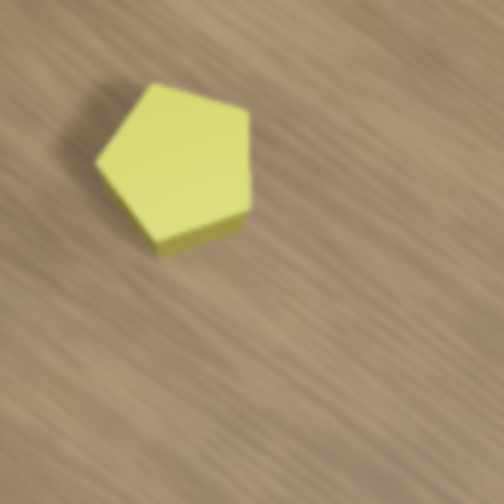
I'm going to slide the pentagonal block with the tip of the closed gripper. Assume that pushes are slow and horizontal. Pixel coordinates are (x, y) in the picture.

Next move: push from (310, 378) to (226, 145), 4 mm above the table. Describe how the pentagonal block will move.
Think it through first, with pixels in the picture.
In the picture, it goes mostly up.
The center of mass is at (180, 176). Projected to the push's height, it's at (180, 187).
The push's line passes right of the center of mass.
Pushing up, right of the center of mass, turns it counterclockwise.
Answer: It slides, and turns counterclockwise by about 55° (seen from above).
